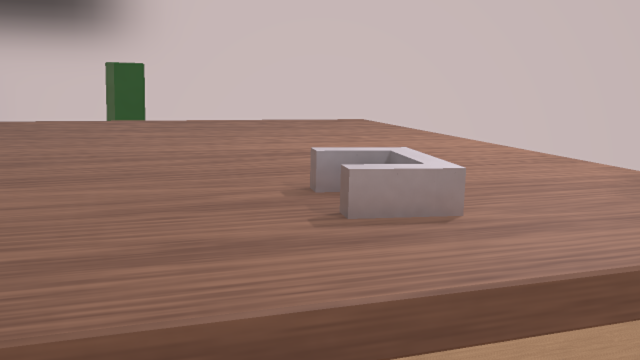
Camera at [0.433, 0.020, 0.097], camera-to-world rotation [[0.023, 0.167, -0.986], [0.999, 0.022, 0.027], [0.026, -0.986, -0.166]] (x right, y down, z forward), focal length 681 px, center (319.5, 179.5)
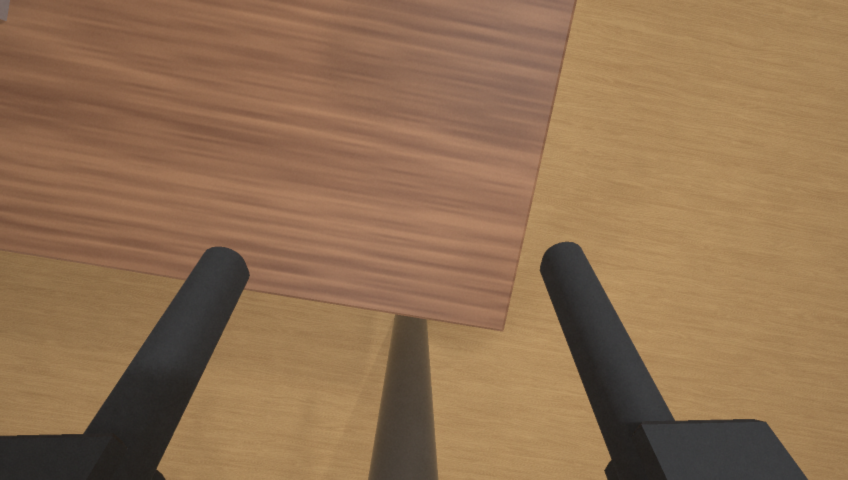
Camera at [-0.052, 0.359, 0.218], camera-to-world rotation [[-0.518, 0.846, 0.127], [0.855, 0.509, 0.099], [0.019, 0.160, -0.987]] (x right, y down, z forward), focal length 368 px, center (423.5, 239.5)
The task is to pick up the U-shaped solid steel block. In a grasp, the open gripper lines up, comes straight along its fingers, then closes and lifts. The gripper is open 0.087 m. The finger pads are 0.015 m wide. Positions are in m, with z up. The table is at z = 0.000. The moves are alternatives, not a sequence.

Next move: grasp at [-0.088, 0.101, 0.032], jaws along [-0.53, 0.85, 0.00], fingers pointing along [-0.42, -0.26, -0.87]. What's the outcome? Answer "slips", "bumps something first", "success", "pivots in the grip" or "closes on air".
slips

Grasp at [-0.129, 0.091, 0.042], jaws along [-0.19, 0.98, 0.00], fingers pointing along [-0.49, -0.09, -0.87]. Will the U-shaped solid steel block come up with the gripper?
No

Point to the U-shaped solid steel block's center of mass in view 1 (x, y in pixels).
[392, 178]
